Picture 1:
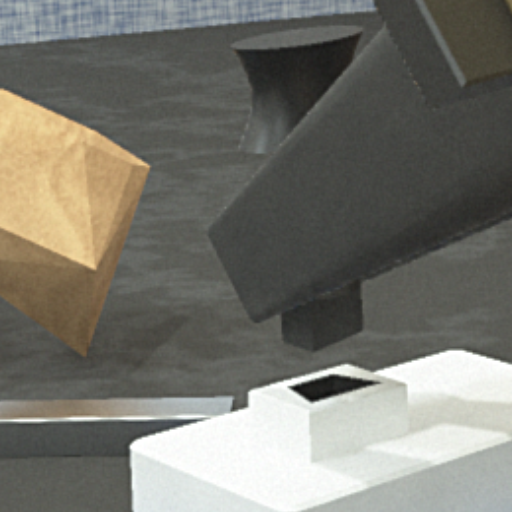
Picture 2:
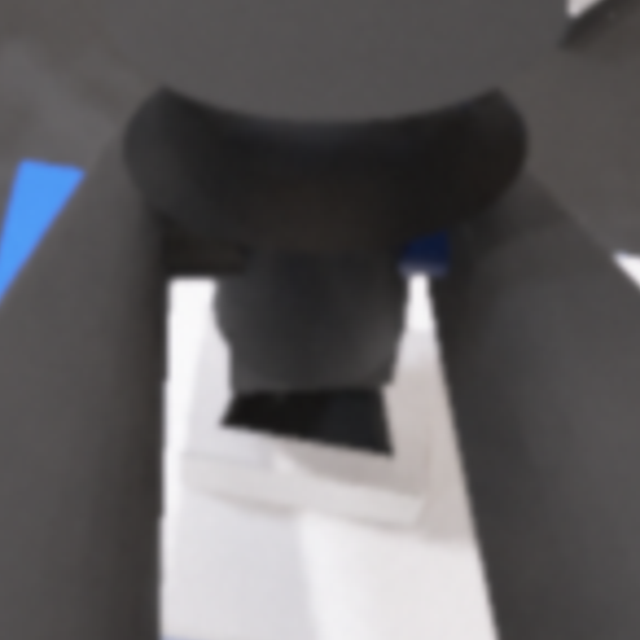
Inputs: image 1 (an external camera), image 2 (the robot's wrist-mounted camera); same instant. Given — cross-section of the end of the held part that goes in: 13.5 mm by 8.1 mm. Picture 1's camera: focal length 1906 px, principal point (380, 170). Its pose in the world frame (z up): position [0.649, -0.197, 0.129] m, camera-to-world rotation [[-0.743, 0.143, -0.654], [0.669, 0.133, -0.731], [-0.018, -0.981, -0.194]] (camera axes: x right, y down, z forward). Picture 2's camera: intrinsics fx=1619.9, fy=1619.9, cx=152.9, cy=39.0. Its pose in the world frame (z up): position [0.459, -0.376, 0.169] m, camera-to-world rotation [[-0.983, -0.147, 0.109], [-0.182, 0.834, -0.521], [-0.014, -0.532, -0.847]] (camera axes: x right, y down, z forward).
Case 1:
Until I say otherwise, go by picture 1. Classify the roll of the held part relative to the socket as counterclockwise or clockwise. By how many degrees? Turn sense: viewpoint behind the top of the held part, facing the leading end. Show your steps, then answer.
Across its leading end, its midline runs from (301, 336) to (338, 342)
Matched to the socket, that would run from (304, 335) to (334, 343)
So it's rolled about 12° counterclockwise
Answer: Counterclockwise, 12°

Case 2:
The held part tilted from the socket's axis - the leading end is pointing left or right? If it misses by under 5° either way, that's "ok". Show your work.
Leading end at (319, 339)
30 mm back along its center line: (306, 159)
If it were straight, that would be at (314, 158)
The difference has a component of 8.2 px left
At about 6.26 px/mm, that's 8.2 / 6.26 = 1.3 mm
Its top leans asin(1.3 / 30) = 2° that way, so its leading end points right
Answer: ok
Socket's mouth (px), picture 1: (328, 386)
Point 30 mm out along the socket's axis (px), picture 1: (324, 207)
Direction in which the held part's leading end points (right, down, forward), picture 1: [0.06, 0.98, 0.20]
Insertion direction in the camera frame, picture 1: [0.02, 0.98, 0.19]
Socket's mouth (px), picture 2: (312, 389)
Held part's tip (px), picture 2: (306, 345)
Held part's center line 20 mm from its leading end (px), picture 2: (316, 235)
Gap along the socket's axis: 8.1 mm
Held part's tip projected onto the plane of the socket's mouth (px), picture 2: (300, 380)
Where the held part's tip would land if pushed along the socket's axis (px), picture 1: (320, 386)
